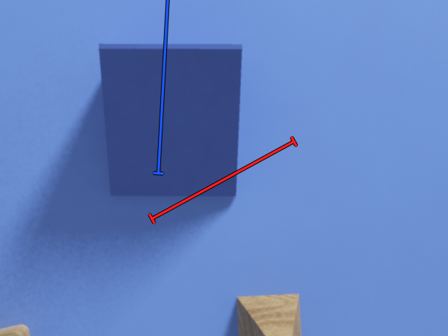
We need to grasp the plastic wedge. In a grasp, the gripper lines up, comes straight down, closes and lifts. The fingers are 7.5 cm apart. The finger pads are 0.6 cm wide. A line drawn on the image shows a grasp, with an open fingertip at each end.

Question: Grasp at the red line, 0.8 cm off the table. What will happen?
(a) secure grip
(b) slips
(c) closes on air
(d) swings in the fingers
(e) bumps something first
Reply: b
